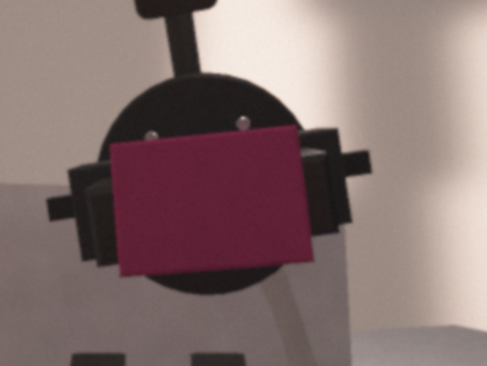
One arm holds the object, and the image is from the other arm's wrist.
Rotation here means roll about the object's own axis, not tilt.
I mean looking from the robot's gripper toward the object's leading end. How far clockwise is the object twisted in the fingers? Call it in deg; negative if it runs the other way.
-3

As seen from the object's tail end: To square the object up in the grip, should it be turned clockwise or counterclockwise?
clockwise

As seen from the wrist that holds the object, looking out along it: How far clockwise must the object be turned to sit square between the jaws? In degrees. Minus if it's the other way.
3

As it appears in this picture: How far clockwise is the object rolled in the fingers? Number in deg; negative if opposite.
3
